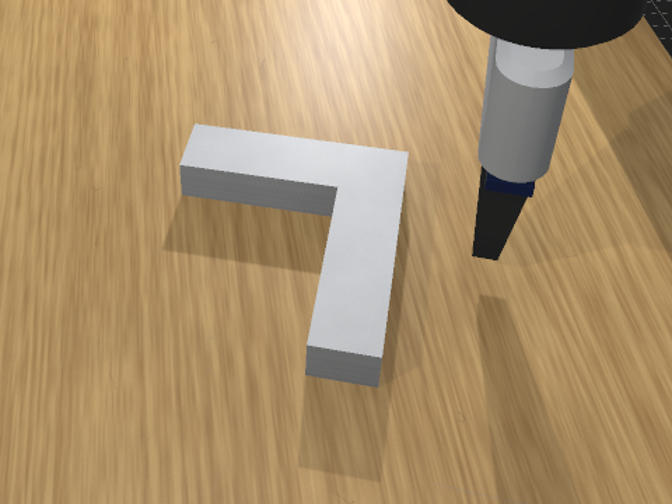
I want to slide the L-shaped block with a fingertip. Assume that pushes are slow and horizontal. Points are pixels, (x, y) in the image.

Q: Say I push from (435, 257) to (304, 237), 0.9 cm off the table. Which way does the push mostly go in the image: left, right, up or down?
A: left

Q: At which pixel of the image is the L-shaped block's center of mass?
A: (321, 220)

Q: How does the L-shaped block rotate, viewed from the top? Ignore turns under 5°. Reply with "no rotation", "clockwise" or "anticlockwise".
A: clockwise
